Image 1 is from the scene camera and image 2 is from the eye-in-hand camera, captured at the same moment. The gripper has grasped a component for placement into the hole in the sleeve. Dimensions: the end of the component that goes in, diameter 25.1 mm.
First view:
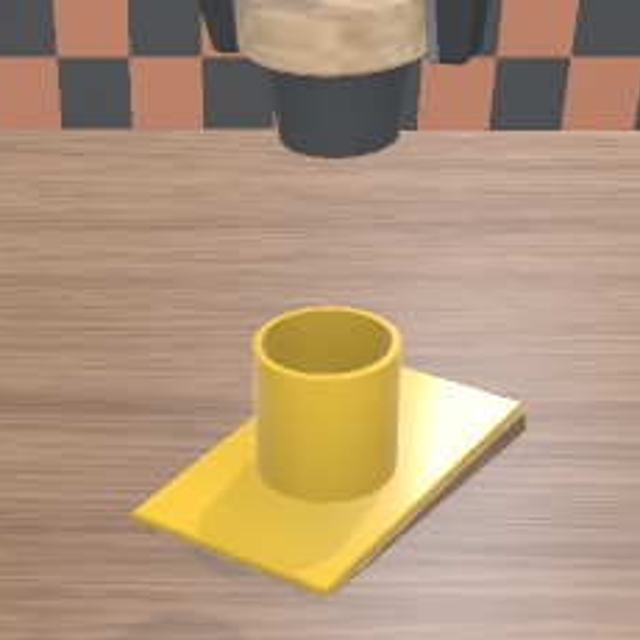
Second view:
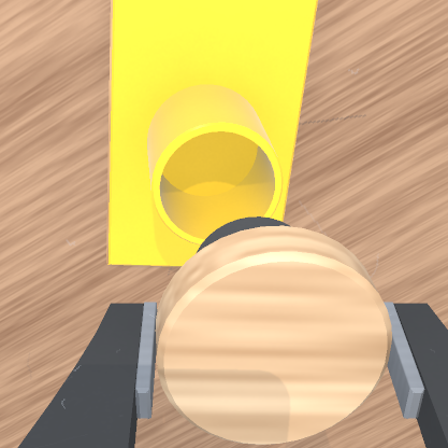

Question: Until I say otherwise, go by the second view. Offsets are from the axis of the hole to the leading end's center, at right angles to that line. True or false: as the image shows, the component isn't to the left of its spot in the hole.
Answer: True
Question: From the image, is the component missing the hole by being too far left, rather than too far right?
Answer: No
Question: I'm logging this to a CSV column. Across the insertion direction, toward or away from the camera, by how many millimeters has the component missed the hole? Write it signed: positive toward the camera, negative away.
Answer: 1.3
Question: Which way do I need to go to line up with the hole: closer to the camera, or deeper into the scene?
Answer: Deeper into the scene.
